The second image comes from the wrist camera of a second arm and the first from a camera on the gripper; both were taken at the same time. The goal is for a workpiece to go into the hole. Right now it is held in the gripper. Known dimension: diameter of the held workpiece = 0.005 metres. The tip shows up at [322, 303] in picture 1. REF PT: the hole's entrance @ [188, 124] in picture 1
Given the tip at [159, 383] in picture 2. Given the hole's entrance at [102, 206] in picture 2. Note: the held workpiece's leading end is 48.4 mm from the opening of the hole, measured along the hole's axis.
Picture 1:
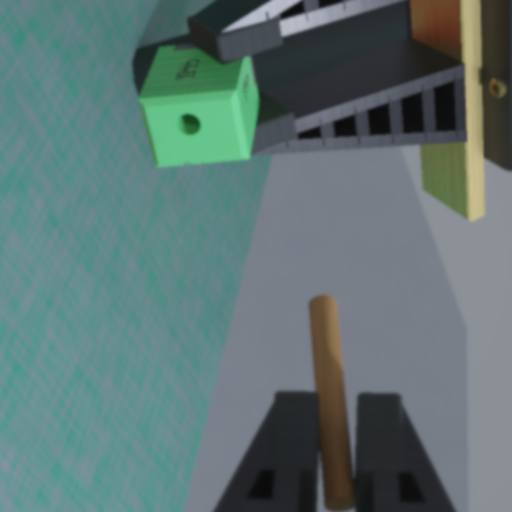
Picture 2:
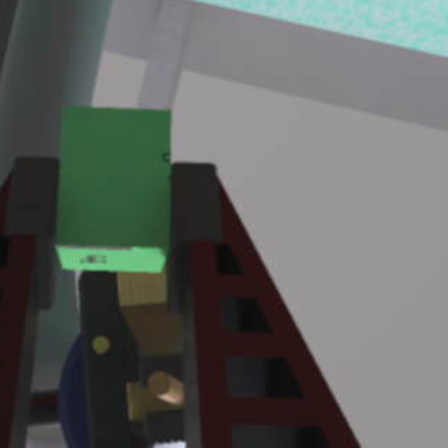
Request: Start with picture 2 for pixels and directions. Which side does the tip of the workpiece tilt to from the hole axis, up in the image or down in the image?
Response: Up
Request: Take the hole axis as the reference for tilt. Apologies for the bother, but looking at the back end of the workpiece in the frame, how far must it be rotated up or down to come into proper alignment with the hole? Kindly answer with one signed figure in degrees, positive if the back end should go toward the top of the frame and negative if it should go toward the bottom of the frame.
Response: +4°
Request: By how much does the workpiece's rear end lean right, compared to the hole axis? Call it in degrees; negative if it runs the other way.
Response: +14
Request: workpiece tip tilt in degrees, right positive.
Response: -14
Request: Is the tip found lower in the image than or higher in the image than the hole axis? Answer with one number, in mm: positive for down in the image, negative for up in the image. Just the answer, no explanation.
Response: +28.8
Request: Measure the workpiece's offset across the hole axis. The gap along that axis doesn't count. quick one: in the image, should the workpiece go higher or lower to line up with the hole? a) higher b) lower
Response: a
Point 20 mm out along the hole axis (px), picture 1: [174, 172]
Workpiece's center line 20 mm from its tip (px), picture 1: [331, 399]
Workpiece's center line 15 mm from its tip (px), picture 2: [171, 390]
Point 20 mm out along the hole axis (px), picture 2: [103, 225]
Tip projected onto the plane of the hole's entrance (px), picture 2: [173, 378]
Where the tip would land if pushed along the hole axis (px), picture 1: [328, 165]
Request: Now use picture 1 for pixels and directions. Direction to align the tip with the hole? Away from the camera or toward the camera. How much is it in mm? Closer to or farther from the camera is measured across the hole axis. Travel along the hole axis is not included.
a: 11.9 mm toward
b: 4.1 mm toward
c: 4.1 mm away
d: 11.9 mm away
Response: b
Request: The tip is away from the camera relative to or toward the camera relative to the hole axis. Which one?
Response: Away
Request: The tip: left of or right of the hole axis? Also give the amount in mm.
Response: 31.0 mm right
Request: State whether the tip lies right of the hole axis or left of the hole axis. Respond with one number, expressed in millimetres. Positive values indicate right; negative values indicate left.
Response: +31.0
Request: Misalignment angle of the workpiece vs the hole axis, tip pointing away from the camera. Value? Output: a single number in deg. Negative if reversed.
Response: -12
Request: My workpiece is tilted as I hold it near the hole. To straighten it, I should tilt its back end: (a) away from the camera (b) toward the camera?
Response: b
